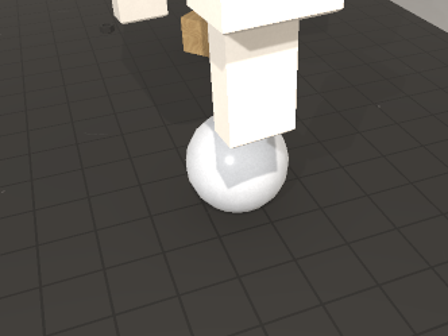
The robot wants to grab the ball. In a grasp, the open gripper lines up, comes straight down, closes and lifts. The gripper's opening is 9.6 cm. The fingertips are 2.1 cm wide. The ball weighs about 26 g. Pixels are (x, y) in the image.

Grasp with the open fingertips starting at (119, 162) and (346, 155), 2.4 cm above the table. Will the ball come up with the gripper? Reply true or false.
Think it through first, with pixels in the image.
Way in: clear.
The fingers overlap it by 2.0 cm from their tips.
Width at the pads: 4.2 cm
Once gripped, the pads press on it about 10° from head-on.
Weight: about 26 g
Center of mass: (237, 161), 0.2 cm horizontally from the middle of where it's gripped
The pads can hold that.
Answer: true
